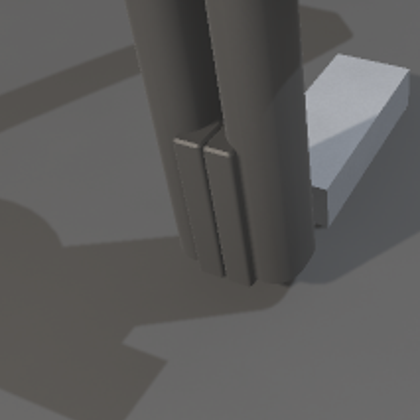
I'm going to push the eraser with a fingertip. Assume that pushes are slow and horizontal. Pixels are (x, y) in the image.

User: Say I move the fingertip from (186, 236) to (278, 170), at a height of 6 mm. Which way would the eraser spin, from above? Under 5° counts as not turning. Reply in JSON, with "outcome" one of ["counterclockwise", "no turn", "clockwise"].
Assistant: {"outcome": "no turn"}
